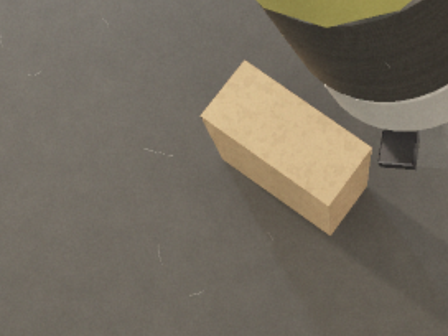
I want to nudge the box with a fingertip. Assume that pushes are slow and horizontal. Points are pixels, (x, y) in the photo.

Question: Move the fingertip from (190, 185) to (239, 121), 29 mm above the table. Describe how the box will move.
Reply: It slides, and turns clockwise by about 30° (seen from above).
